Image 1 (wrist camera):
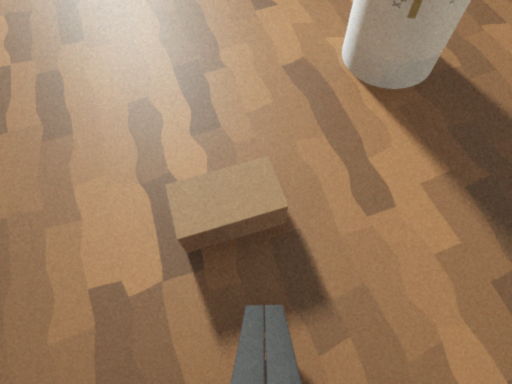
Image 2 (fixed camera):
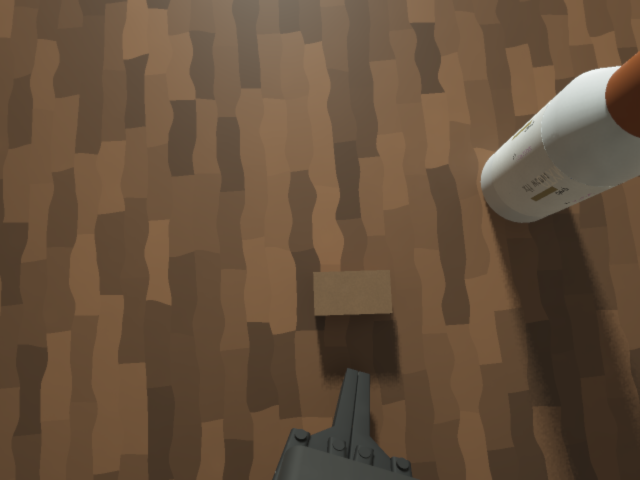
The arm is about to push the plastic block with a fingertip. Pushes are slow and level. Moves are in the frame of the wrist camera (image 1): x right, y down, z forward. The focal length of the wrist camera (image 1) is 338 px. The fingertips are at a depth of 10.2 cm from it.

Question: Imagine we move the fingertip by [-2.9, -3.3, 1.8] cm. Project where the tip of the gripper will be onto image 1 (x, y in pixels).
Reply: [183, 213]

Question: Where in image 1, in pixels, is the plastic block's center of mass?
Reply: [227, 204]

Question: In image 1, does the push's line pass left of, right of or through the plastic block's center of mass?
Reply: Left of it

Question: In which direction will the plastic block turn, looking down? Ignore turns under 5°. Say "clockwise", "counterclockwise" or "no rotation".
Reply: clockwise

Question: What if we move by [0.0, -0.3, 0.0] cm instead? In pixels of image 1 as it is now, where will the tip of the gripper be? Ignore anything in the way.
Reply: [264, 315]

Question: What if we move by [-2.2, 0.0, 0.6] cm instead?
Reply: [196, 319]

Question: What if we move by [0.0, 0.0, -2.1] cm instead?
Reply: [267, 362]

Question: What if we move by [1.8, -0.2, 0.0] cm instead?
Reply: [325, 321]

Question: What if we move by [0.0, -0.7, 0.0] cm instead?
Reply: [264, 302]

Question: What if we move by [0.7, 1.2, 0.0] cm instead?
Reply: [287, 366]

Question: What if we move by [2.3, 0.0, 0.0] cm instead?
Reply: [341, 326]
